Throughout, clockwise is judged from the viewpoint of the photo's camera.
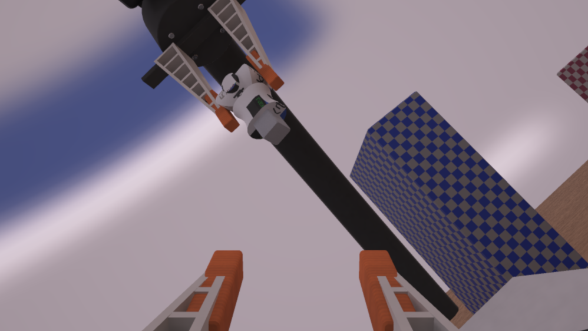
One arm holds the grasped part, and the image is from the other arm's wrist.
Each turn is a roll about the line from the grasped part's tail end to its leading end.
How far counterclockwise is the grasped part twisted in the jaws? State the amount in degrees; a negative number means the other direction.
+8.8
